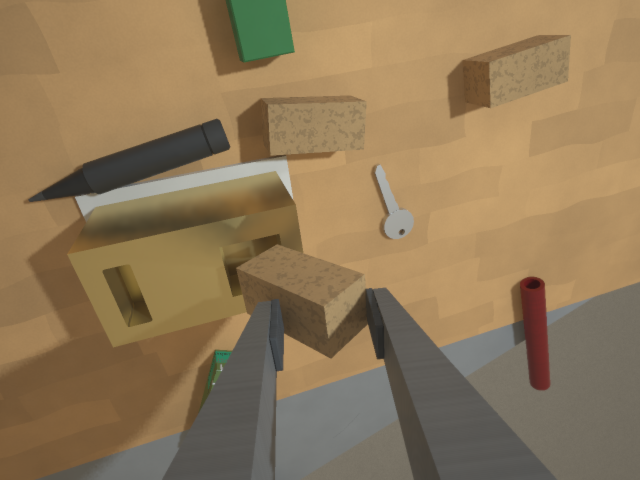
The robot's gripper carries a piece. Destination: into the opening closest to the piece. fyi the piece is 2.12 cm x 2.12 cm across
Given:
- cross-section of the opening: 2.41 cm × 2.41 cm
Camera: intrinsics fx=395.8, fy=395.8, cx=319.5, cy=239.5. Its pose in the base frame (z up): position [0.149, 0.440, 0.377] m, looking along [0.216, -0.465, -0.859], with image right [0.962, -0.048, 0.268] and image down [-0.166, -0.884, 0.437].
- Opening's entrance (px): (255, 266)
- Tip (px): (262, 278)
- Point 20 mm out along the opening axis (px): (262, 292)
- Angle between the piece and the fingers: 45.2°
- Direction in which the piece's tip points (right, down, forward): [-0.75, -0.22, 0.63]
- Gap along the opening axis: 6 mm
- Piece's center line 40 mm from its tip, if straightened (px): (280, 344)
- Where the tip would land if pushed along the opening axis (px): (260, 270)

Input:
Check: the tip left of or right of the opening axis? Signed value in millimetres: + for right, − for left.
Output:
1

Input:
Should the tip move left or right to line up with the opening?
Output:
Left

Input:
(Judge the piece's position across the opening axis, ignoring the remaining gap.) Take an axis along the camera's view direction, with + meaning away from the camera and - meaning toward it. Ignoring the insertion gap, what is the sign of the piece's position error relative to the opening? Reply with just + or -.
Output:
+

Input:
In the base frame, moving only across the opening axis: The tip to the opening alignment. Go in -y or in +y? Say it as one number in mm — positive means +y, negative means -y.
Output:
3

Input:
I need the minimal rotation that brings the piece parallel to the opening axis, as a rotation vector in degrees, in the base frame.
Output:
[4, -33, 0]

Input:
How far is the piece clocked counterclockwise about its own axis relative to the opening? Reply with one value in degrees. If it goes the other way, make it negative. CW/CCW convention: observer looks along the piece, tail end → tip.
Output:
-1.1

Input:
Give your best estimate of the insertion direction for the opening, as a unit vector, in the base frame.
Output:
[0.00, 0.00, -1.00]

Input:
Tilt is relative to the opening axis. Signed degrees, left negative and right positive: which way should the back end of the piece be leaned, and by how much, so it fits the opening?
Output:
-33.3°

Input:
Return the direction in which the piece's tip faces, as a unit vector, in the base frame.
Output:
[-0.55, -0.06, -0.84]
